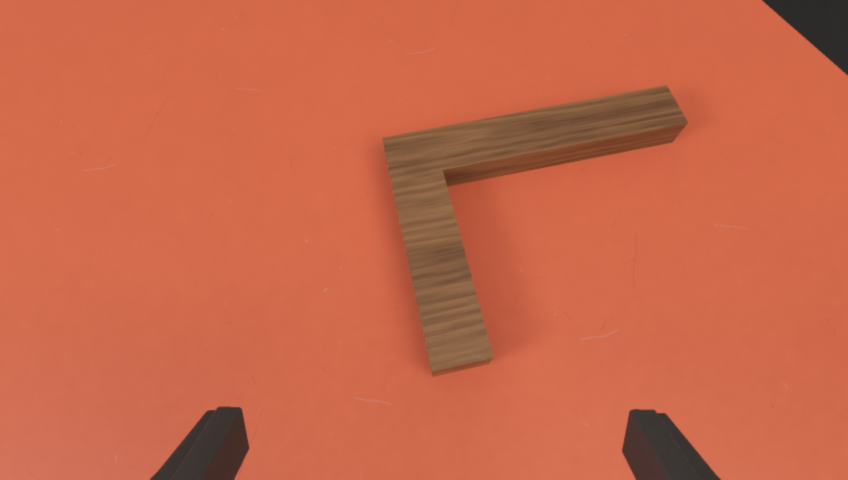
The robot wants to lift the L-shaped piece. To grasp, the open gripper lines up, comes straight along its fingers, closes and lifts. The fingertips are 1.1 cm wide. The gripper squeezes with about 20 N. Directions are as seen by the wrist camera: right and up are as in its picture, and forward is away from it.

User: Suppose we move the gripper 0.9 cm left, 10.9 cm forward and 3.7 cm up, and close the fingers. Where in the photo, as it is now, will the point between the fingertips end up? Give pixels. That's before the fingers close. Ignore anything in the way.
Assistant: [411, 262]

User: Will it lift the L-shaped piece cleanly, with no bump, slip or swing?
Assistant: Yes
